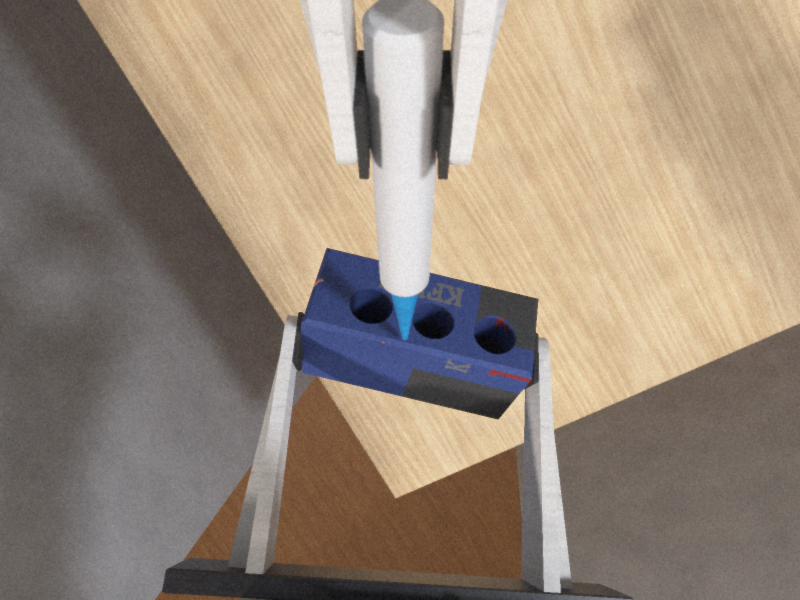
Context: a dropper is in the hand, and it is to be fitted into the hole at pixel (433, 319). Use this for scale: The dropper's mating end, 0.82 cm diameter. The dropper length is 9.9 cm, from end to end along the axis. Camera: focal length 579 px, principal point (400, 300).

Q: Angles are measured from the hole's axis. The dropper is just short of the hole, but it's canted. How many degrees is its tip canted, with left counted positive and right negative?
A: -8°
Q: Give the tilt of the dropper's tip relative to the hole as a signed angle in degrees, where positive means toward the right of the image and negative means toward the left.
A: +8°
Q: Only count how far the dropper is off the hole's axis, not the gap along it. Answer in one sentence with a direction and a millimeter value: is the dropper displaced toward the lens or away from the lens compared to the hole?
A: It is displaced 10 mm toward the lens.
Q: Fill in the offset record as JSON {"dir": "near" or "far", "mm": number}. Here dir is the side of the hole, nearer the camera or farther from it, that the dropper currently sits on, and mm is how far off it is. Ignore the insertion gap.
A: {"dir": "near", "mm": 10}
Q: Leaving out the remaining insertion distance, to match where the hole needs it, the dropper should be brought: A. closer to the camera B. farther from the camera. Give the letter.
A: B
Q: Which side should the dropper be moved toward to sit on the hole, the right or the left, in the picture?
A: right
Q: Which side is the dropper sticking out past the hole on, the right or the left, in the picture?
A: left
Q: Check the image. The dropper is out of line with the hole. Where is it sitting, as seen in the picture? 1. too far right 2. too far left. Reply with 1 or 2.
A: 2
